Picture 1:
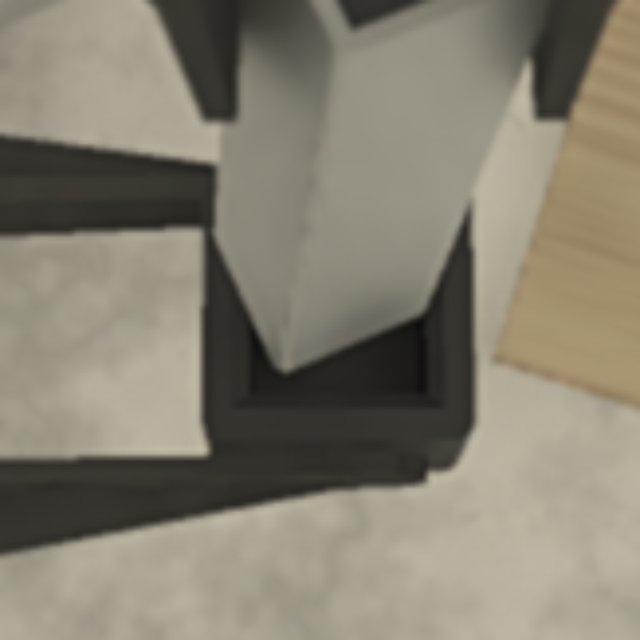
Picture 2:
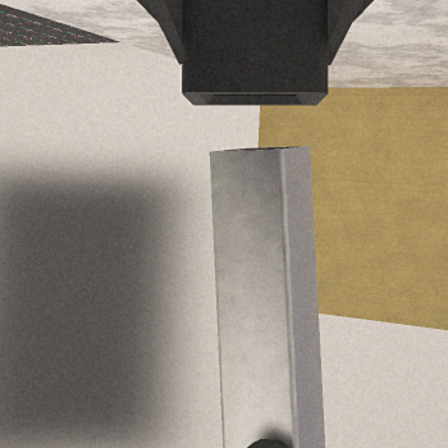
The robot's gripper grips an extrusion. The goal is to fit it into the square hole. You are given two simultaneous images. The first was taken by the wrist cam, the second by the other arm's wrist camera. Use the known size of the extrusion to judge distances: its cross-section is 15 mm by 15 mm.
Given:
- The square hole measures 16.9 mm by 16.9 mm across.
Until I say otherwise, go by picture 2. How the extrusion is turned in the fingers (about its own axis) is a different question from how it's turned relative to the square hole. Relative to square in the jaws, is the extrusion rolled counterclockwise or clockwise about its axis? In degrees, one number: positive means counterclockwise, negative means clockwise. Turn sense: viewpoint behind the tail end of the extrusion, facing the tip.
25

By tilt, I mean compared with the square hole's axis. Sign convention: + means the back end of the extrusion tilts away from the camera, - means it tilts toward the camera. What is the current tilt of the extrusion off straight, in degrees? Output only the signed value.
+3

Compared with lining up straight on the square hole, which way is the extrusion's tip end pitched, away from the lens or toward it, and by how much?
Toward the lens, 3°

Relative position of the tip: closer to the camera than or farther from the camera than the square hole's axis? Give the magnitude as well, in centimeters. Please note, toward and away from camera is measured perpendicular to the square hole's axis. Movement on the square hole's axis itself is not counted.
0.18 cm closer

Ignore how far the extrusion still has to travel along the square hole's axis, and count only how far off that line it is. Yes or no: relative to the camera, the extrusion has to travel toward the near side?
No

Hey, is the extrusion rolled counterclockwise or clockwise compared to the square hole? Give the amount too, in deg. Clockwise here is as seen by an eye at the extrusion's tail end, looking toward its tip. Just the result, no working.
25 degrees counterclockwise

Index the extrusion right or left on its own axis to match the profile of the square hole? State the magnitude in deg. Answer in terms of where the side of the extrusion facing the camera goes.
25 degrees right
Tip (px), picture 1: (320, 268)
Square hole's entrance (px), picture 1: (338, 304)
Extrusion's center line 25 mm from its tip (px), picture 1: (341, 177)
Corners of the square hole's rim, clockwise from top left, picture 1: (249, 217), (426, 218), (428, 391), (248, 391)
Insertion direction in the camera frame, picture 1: [-0.03, 0.22, 0.97]
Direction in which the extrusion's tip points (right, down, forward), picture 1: [-0.09, 0.27, 0.96]
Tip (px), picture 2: (261, 148)
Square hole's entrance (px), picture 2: (255, 99)
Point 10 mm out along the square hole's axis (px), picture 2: (254, 151)
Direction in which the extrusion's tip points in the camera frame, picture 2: [-0.05, -1.00, 0.03]
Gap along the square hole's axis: 0.95 cm
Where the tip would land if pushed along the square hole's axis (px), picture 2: (261, 98)
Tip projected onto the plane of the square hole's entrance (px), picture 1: (319, 292)

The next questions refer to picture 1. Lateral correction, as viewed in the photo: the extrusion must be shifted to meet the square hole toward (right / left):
Right
